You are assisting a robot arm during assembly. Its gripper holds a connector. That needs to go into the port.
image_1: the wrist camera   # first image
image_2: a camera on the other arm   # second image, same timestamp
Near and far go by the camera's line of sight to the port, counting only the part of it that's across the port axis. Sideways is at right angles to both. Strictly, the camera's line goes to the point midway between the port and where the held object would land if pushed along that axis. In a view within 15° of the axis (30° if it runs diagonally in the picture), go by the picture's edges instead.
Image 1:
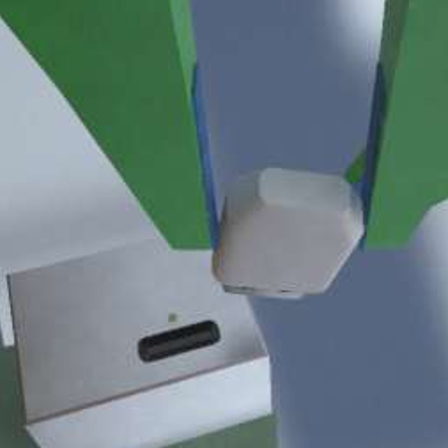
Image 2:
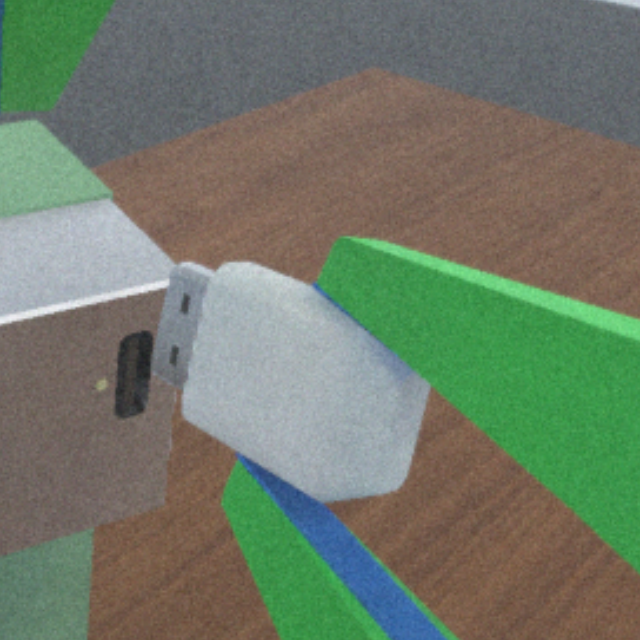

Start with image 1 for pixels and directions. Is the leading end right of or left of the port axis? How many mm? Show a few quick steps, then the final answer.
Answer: Leading end at (263, 283), port at (179, 340)
Gap along the axis ≈ 11.5 mm
Pushed straight in, it lands at (264, 313)
Its miss has a component of 88.7 px right
Scale that way ≈ 4.66 px/mm
Offset = 88.7 / 4.66 = 19.0 mm
Answer: 19.0 mm right
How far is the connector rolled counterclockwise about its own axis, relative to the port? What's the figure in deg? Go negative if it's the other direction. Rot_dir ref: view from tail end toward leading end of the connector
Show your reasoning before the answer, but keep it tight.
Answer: Across its leading end, its midline runs from (221, 279) to (304, 287)
Matched to the port, that would run from (222, 291) to (302, 275)
So it's rolled about 17° clockwise
Answer: -17
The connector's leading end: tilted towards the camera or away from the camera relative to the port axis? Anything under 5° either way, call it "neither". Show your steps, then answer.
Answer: Leading end at (263, 283)
30 mm back along its center line: (295, 211)
If it were straight, that would be at (258, 181)
The difference has a component of 29.8 px towards the camera
At about 4.43 px/mm, that's 29.8 / 4.43 = 6.7 mm
Its tail end leans asin(6.7 / 30) = 13° that way, so its leading end points away from the camera
Answer: Away
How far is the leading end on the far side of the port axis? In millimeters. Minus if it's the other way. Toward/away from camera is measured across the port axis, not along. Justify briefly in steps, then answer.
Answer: Image 1: leading end at (263, 283), port at (179, 340)
Image 2: leading end at (173, 318), port at (133, 375)
Let g be the gap along the axis, d the offset away from image 1's camera, and s the offset to the right in image 1
s ≈ 19.0 mm
In image 1 it looks 7.2 mm out along the axis: 0.53 g + 0.84 d - 0.1 s = 7.2
In image 2 it looks -2.7 mm out along the axis: 0.74 g - 0.45 d - 0.51 s = -2.7
Solving: g = 11.6 mm, d = 3.5 mm
Answer: 3.5
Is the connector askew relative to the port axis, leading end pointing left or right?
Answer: Left
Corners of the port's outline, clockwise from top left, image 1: (134, 339), (215, 317), (223, 341), (141, 365)
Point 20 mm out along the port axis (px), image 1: (165, 286)
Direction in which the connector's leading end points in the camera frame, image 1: [-0.24, 0.40, 0.89]
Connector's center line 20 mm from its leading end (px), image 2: (284, 373)
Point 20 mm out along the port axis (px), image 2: (197, 456)
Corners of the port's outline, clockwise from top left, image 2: (119, 336), (154, 328), (147, 412), (113, 421)
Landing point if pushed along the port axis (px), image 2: (136, 278)
